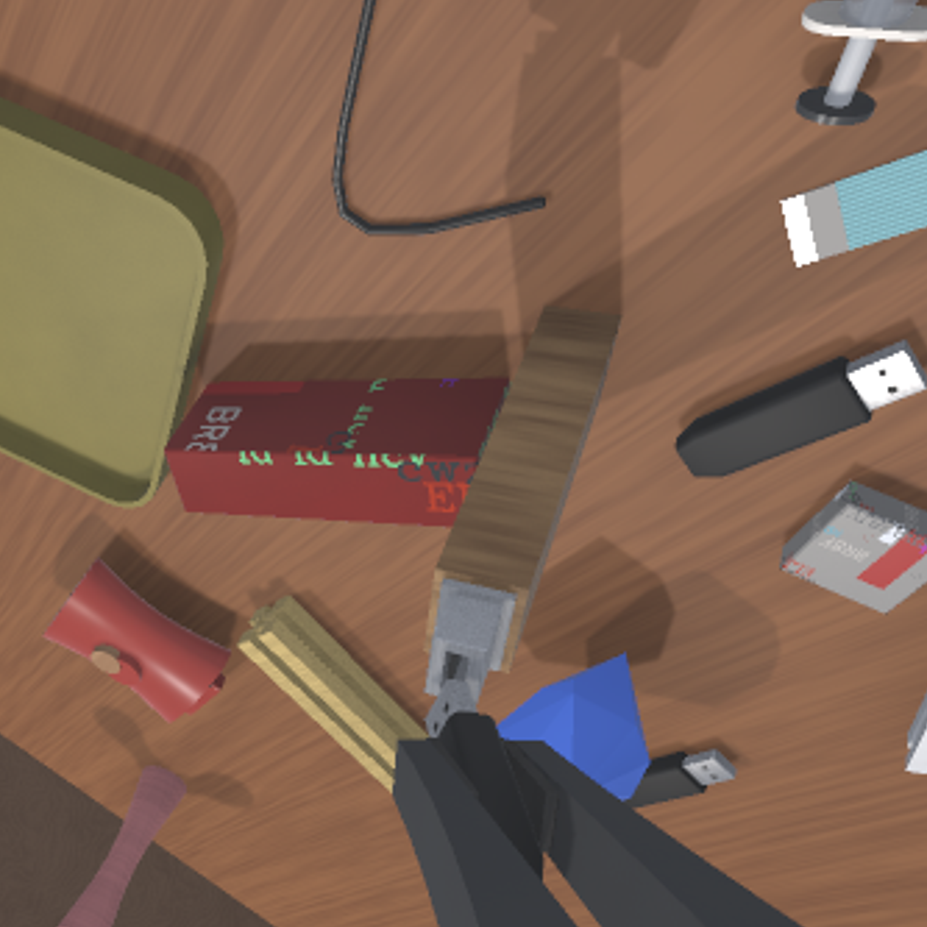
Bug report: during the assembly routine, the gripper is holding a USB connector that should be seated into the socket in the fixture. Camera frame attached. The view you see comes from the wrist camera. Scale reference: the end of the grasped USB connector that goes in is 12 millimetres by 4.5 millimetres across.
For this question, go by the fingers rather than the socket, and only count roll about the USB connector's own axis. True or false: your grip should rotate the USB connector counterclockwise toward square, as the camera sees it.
True
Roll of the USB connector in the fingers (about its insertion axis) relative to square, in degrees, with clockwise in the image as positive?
12°
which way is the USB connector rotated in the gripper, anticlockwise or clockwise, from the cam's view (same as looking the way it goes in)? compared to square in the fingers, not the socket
clockwise
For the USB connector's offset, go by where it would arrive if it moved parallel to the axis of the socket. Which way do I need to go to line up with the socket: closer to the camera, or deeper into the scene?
Closer to the camera.
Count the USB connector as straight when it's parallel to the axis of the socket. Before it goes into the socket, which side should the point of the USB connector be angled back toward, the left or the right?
It should be angled back toward the right.
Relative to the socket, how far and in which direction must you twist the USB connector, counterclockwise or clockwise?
Twist it 17° counterclockwise.
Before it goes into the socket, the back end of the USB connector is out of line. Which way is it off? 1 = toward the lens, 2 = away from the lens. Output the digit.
1
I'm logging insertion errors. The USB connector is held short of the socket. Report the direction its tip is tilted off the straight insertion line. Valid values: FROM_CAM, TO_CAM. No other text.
FROM_CAM
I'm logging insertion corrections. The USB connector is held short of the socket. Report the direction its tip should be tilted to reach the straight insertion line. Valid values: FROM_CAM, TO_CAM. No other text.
TO_CAM
